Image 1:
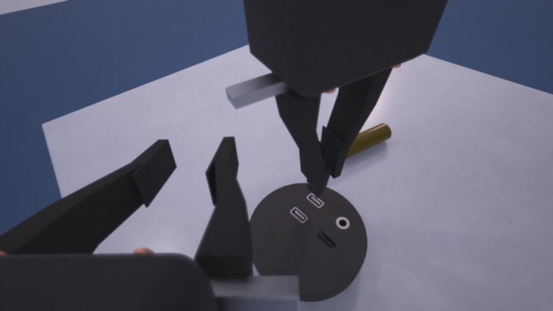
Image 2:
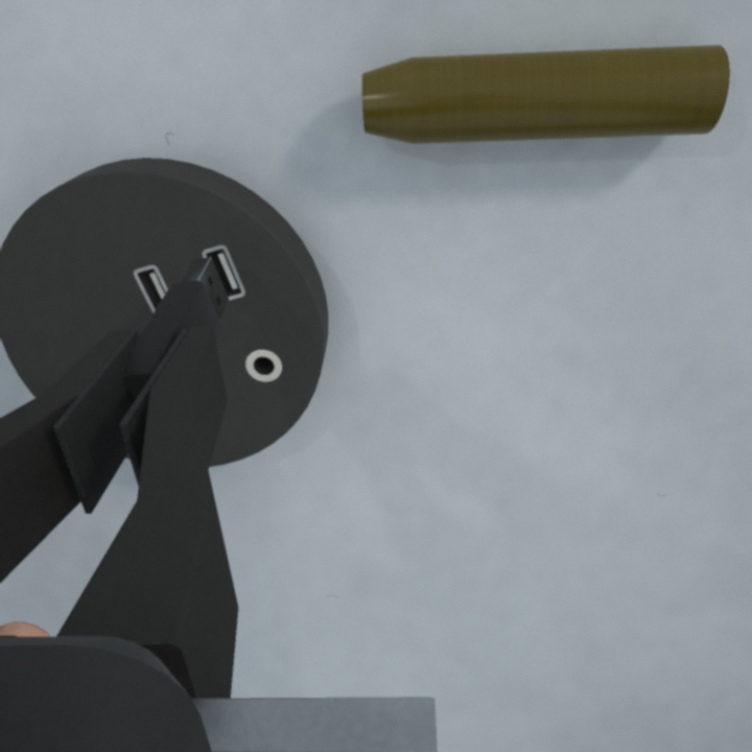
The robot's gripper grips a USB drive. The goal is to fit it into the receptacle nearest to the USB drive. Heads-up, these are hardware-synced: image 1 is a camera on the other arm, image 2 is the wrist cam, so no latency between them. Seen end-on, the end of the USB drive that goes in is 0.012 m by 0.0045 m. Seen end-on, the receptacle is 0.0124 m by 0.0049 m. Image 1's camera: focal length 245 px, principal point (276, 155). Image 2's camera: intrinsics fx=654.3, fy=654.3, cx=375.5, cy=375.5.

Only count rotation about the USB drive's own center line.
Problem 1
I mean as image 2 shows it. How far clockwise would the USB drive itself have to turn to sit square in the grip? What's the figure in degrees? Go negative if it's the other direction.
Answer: 9

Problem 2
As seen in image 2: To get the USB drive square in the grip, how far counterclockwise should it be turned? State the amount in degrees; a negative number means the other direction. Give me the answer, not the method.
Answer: -9

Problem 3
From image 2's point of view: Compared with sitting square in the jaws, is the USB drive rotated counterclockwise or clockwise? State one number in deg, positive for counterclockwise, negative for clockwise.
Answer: 9

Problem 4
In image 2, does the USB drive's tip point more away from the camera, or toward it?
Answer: Away

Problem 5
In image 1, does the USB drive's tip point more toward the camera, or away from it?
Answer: Away
